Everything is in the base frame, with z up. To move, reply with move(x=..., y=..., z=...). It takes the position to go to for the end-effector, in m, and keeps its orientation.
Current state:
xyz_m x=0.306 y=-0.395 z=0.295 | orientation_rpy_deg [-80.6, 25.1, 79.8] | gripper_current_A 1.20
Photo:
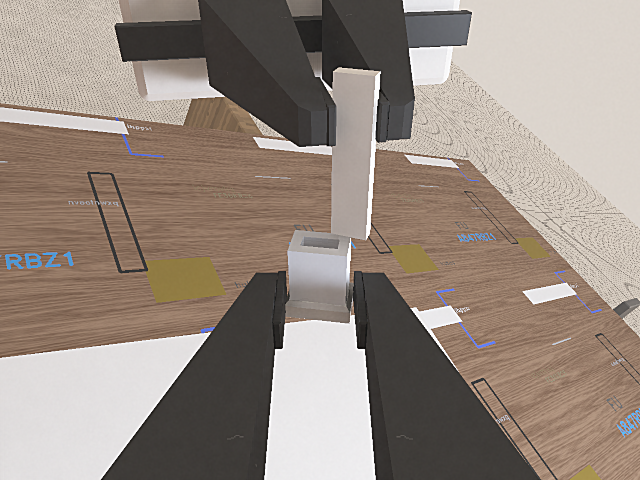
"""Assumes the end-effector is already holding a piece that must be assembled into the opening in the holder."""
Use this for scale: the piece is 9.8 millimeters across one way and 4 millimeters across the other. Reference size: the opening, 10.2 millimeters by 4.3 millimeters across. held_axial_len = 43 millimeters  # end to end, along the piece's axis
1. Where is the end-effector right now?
x=0.306 y=-0.395 z=0.295
